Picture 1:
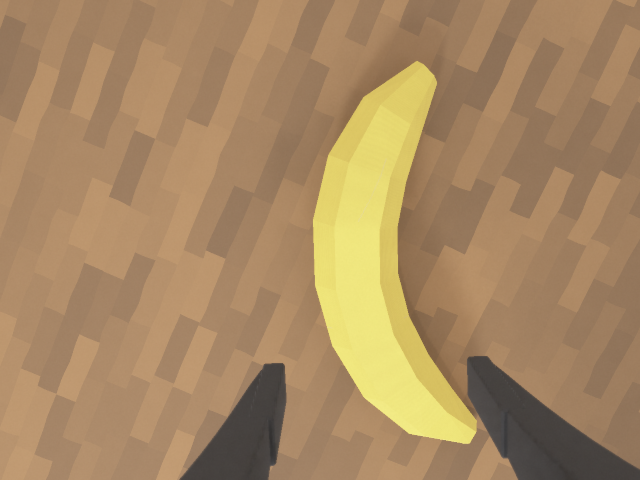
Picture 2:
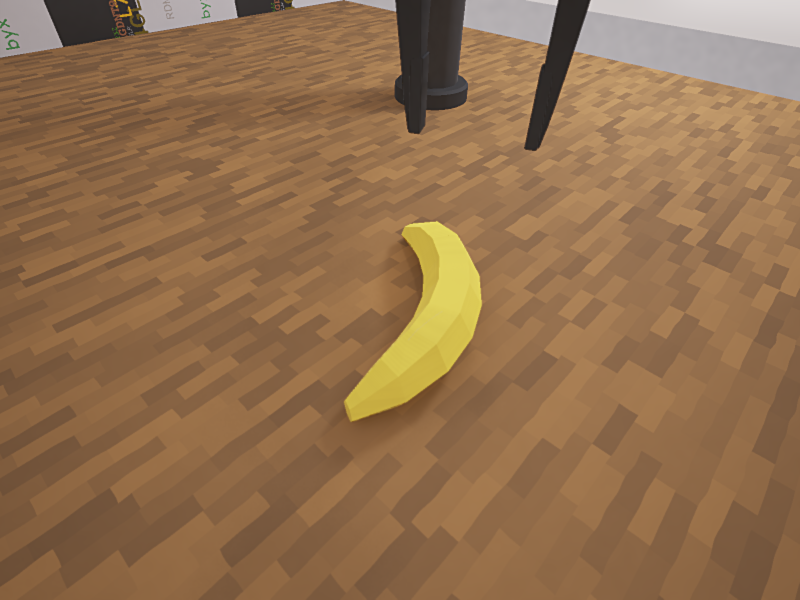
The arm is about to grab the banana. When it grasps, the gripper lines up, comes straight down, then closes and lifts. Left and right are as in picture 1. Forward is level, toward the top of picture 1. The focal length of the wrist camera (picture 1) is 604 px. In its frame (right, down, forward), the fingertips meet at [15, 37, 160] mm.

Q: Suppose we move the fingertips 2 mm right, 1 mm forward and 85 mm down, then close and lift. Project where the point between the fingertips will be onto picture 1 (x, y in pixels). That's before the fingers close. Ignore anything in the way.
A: [363, 295]

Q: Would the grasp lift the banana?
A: No

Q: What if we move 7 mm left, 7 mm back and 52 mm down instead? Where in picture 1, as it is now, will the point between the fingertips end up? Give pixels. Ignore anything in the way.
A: [343, 340]

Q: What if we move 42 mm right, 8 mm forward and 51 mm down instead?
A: [486, 301]
